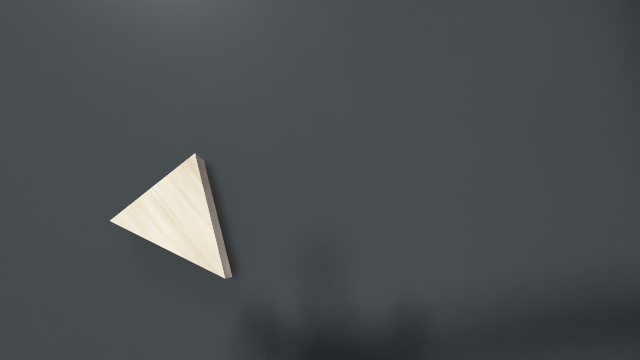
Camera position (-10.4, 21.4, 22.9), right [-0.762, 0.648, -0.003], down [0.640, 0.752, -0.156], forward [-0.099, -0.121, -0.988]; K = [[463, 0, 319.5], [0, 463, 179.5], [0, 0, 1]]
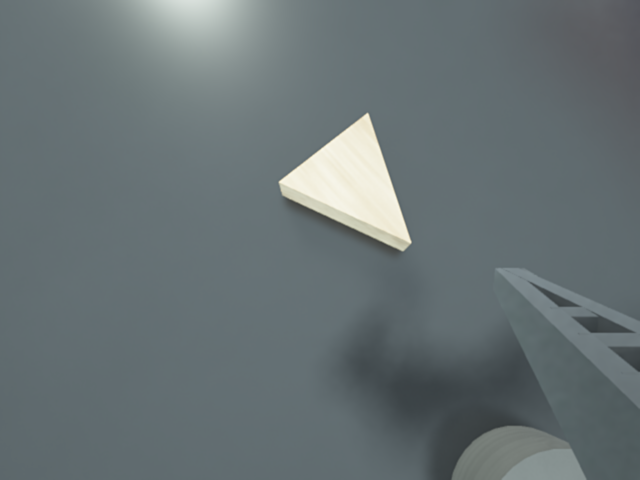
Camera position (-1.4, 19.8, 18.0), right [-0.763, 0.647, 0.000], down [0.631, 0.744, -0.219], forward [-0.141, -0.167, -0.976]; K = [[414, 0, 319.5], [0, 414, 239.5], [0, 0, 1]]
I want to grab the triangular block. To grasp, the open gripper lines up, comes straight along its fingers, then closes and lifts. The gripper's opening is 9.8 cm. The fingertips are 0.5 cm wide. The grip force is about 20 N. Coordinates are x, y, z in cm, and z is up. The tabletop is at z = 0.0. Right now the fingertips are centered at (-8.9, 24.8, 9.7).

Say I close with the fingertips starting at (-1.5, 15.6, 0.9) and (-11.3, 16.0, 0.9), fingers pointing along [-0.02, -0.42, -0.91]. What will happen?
It's held firmly, and lifts cleanly.
